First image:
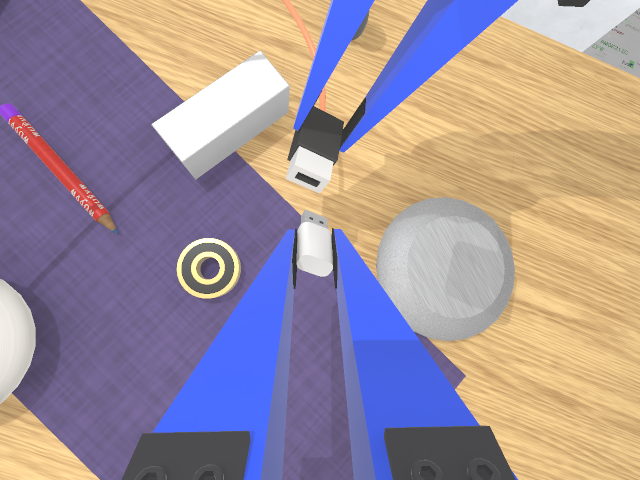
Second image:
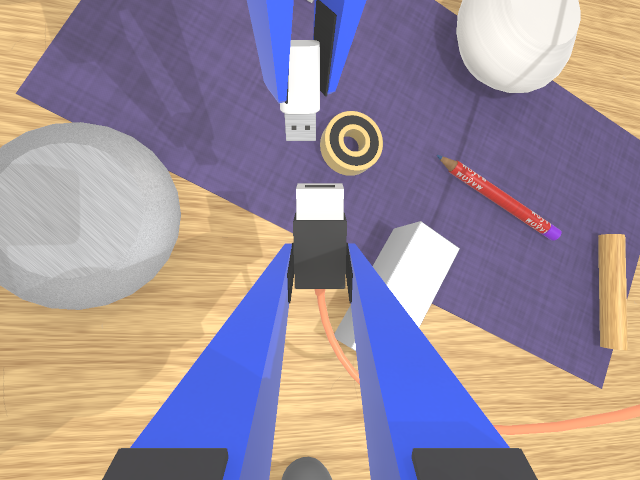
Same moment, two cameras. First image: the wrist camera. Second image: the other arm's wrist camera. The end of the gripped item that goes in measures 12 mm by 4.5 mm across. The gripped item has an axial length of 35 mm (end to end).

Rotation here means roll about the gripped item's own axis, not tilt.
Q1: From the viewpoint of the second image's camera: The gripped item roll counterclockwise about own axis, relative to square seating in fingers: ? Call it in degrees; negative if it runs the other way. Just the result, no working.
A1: -26.1
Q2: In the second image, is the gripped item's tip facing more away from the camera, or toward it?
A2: Away
